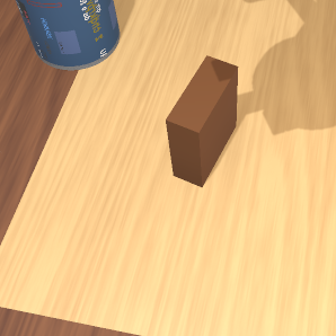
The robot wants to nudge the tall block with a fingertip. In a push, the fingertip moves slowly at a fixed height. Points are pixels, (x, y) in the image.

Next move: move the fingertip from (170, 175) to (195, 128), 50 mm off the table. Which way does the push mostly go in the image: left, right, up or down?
up

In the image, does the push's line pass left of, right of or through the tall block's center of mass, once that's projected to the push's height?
Through it

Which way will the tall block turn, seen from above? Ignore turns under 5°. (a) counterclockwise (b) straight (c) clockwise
b
